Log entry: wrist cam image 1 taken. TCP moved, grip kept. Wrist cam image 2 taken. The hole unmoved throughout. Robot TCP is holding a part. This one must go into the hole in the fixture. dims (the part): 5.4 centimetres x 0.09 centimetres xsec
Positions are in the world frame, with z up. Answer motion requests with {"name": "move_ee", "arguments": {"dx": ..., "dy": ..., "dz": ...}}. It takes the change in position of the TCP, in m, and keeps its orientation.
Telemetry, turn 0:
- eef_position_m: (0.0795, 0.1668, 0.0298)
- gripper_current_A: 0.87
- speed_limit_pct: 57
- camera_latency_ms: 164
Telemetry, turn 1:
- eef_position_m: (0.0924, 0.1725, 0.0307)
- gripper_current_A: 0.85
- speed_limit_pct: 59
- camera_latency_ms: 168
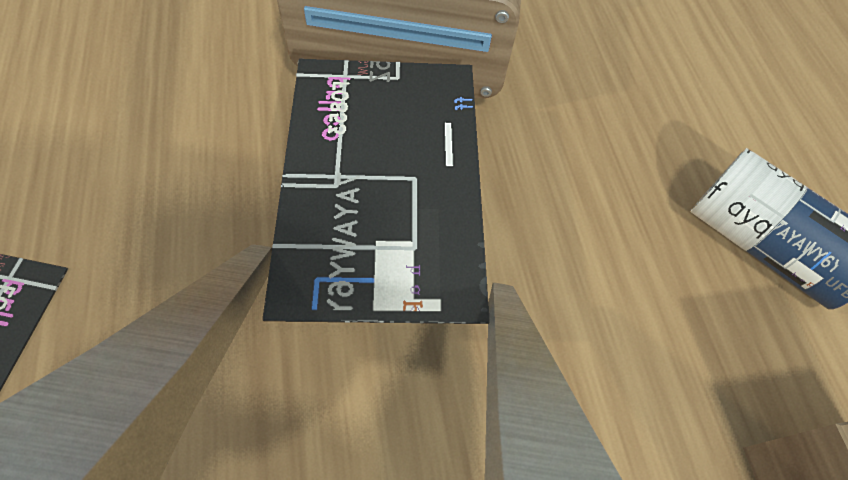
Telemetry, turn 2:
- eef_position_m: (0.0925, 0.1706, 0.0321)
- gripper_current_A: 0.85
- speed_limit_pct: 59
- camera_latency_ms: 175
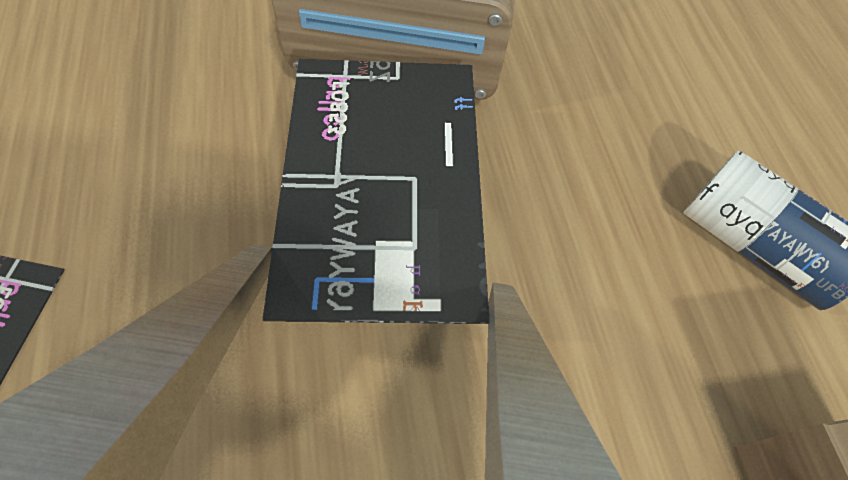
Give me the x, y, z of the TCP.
(0.0925, 0.1706, 0.0321)
